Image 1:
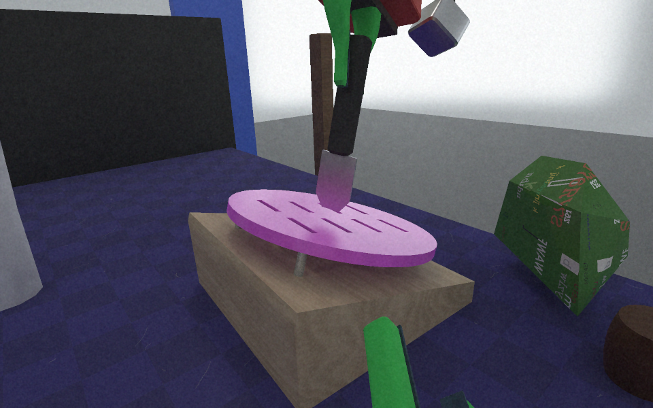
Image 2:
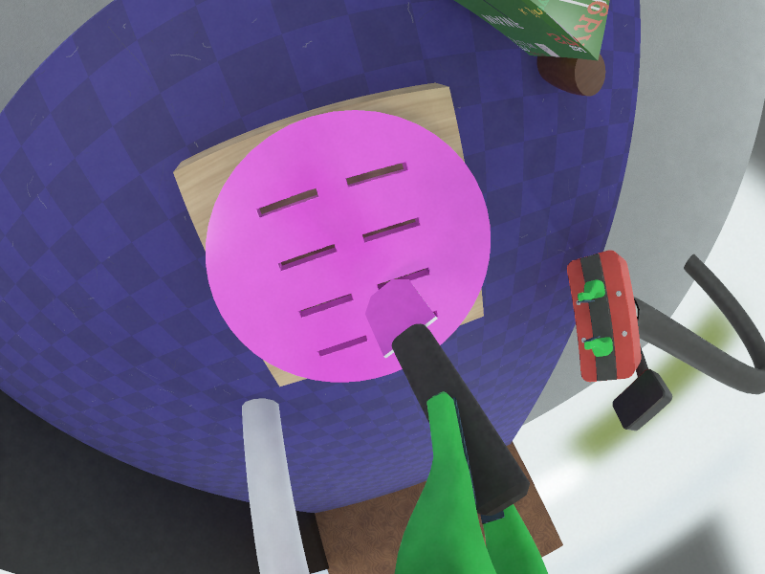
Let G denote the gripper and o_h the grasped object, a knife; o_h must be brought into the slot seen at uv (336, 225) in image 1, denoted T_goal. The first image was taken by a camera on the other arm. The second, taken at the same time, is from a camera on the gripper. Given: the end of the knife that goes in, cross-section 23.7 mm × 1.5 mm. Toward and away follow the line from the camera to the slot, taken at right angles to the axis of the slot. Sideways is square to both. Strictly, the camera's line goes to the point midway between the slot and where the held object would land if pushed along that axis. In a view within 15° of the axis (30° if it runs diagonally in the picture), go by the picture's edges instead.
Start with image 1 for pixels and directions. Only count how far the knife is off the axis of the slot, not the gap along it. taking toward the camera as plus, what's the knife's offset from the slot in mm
-10.9 mm
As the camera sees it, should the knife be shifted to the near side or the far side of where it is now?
the near side
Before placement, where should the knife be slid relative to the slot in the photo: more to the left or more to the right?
It should be slid more to the right.
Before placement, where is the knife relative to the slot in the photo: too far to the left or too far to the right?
It's too far to the left.
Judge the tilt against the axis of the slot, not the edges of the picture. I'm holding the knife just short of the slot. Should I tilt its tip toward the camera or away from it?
Toward the camera.
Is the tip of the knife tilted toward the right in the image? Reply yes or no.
yes
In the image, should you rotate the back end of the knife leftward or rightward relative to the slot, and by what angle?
Rightward, 3°
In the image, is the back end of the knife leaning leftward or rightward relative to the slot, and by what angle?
Leftward, 3°
